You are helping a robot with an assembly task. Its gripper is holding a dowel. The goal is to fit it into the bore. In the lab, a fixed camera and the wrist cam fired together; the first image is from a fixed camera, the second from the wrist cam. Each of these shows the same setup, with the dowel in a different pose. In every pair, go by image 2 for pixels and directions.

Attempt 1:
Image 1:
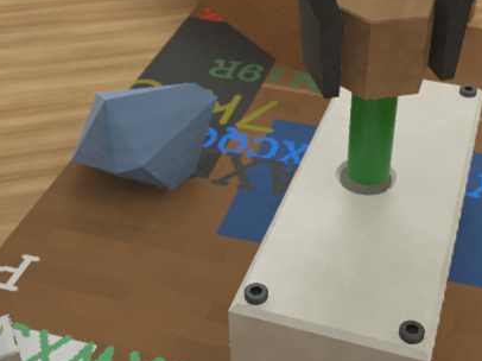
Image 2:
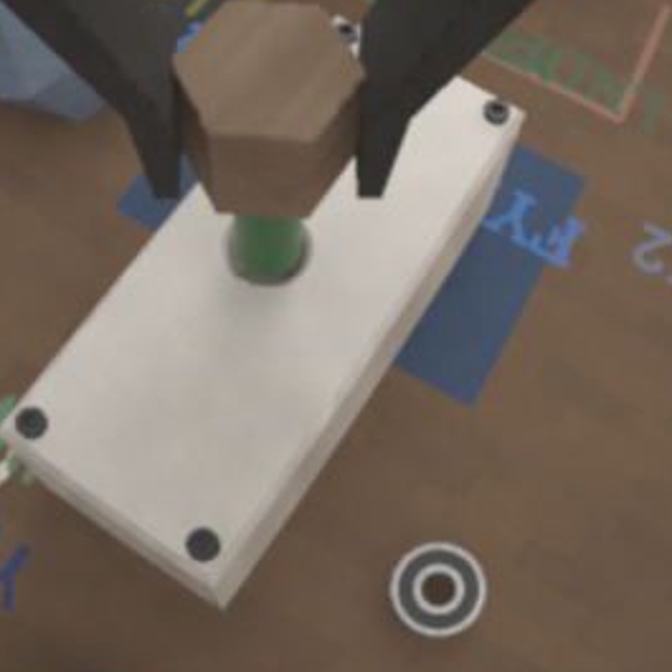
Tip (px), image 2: (267, 246)
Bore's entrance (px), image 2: (267, 247)

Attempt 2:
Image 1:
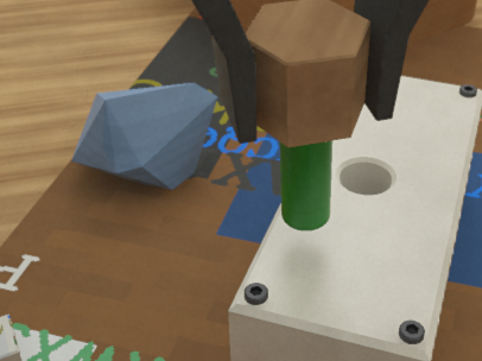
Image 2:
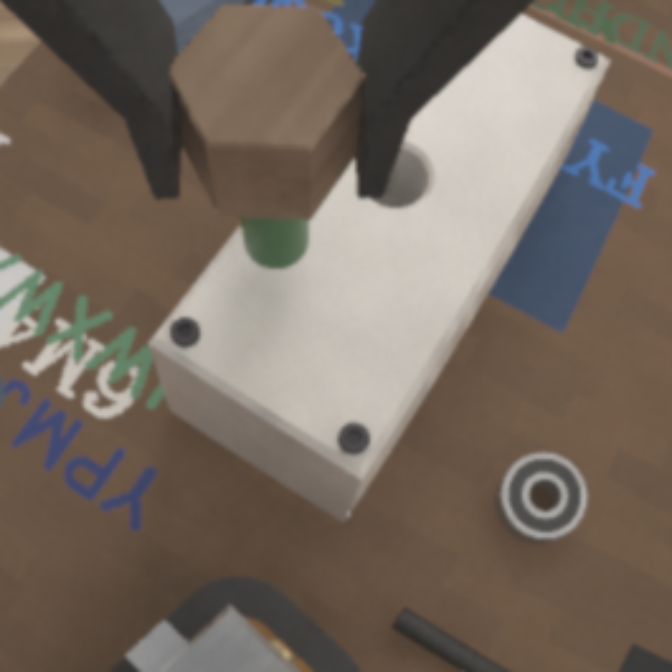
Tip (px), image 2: (276, 239)
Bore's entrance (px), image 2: (393, 173)

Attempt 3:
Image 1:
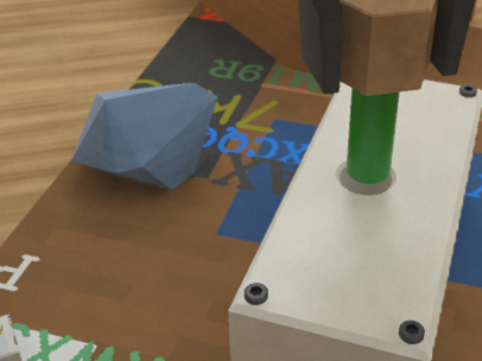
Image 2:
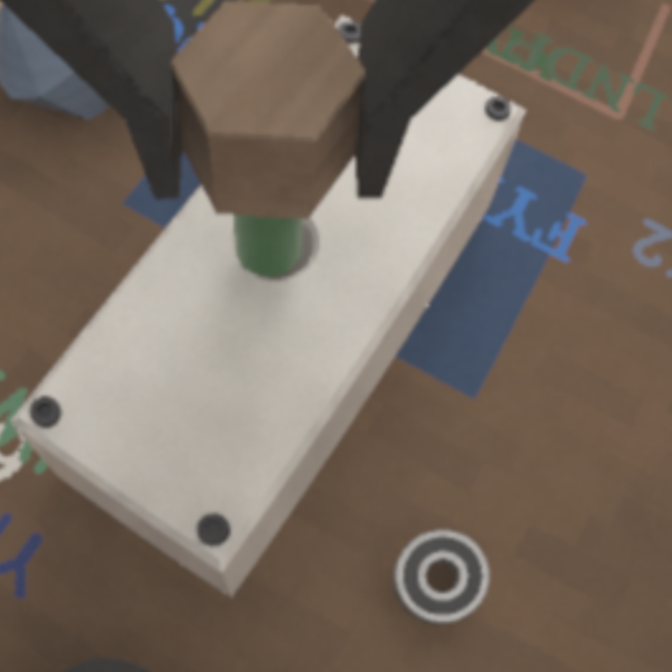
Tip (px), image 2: (267, 246)
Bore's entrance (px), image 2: (274, 241)

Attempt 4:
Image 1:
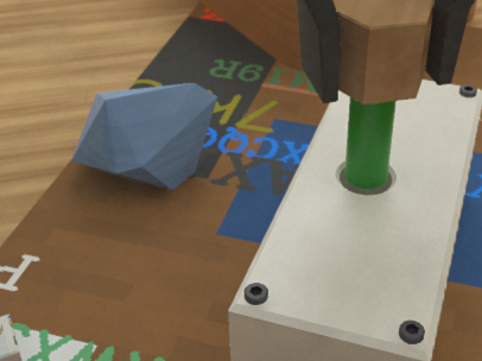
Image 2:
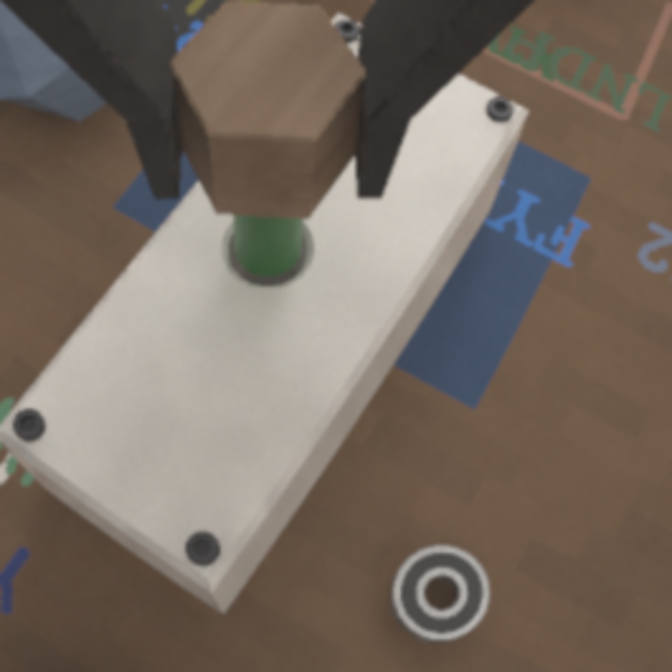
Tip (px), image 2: (267, 246)
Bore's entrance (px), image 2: (267, 247)

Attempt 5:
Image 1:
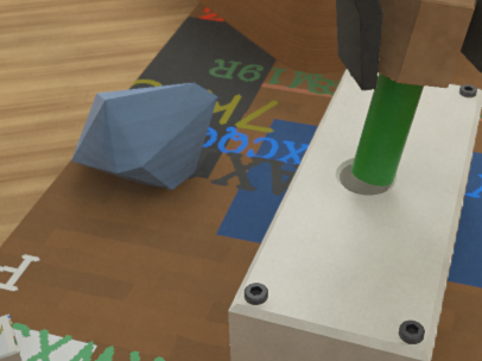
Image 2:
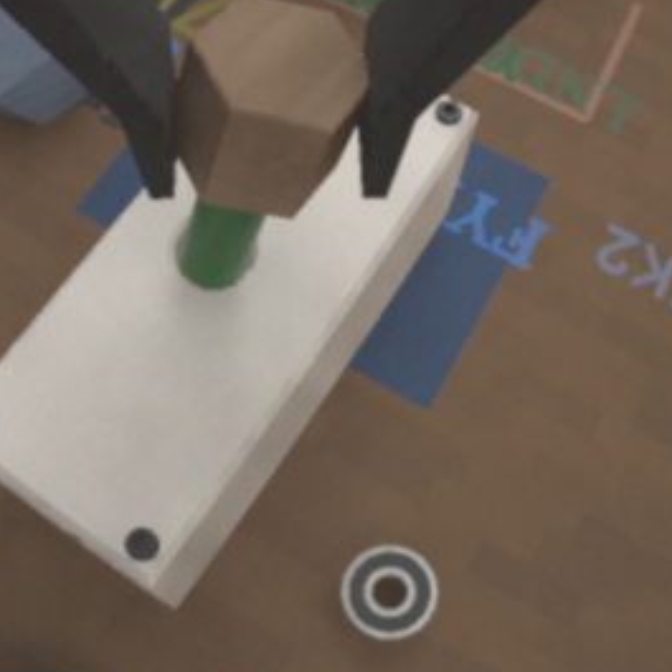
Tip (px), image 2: (211, 261)
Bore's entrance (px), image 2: (213, 249)

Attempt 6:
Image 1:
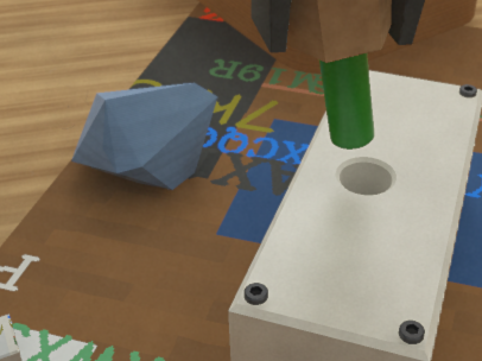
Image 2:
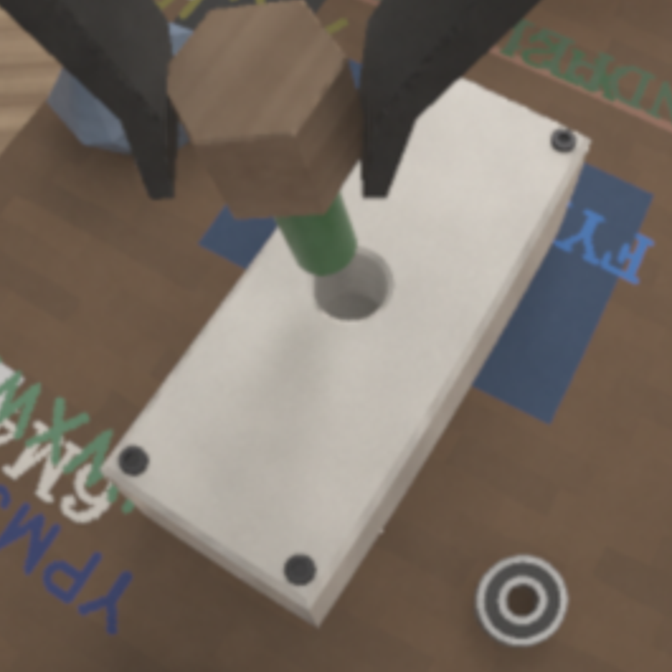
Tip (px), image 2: (324, 246)
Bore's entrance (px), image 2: (350, 284)
